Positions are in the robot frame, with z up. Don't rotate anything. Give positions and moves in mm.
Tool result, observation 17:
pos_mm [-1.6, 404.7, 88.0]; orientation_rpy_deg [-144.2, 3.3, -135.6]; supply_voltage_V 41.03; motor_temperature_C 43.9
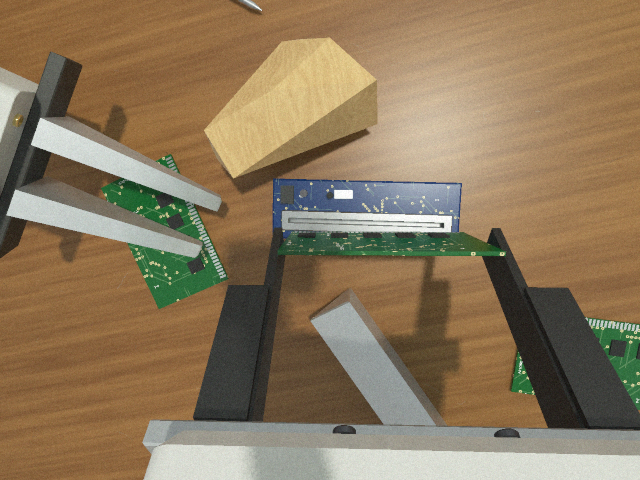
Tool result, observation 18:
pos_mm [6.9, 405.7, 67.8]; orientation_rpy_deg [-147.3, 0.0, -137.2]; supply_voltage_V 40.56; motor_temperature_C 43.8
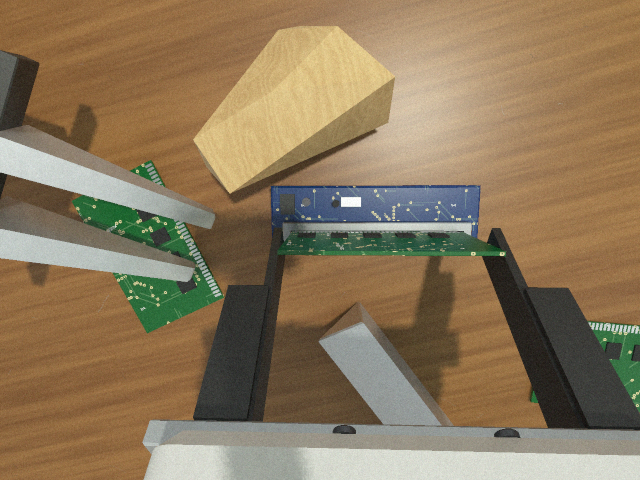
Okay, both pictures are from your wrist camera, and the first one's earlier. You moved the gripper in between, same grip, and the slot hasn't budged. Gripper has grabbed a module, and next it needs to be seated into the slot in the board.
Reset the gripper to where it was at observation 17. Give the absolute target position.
[-1.6, 404.7, 88.0]

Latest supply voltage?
40.56 V
